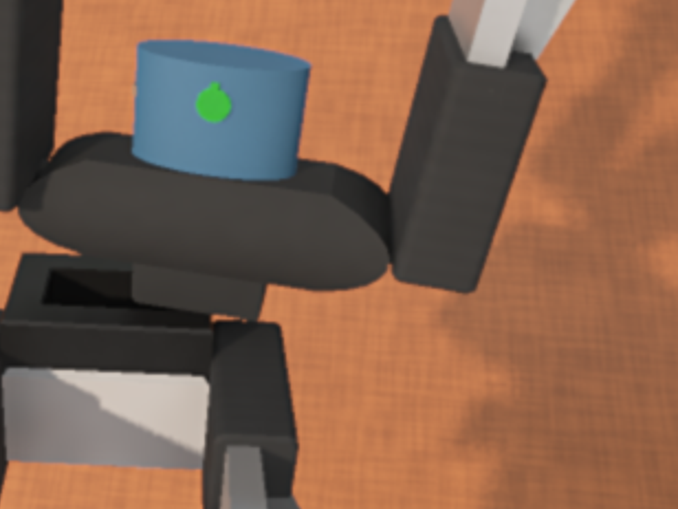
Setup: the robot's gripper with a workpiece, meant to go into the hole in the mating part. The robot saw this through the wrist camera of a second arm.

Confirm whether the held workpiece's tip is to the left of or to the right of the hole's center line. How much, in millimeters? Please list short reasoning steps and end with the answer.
Leading end at (200, 294), hole at (111, 288)
Gap along the axis ≈ 0.4 mm
Pushed straight in, it lands at (200, 297)
Its miss has a component of 89.4 px right
Scale that way ≈ 7.46 px/mm
Offset = 89.4 / 7.46 = 12.0 mm
=> 12.0 mm right

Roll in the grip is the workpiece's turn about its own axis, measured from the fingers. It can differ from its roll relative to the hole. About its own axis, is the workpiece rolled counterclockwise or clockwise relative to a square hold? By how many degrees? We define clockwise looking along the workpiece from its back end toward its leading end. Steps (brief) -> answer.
Across its leading end, its midline runs from (142, 285) to (260, 304)
Square in the fingers, that would run from (141, 286) to (260, 302)
So it's rolled about 4° clockwise
=> 4 deg clockwise

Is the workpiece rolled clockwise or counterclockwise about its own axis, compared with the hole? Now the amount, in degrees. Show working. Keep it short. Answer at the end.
Across its leading end, its midline runs from (142, 285) to (260, 304)
Matched to the hole, that would run from (140, 290) to (261, 298)
So it's rolled about 11° clockwise
=> 11 deg clockwise

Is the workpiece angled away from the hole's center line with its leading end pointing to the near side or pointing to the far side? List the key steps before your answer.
If it were straight, the workpiece would be seen about 60° from end-on
It's seen about 59° from end-on
Its back end leans 60 - 59 = 1° to the near side, so its leading end points to the far side
=> far side

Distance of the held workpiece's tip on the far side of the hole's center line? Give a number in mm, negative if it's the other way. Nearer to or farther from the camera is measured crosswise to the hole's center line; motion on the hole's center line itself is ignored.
-1.3

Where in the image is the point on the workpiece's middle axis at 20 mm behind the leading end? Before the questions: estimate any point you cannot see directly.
(213, 154)

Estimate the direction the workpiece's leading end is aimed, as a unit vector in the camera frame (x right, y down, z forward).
[-0.06, 0.82, 0.56]

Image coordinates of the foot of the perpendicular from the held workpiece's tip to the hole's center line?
(111, 285)

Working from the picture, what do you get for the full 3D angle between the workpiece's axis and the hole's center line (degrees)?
2
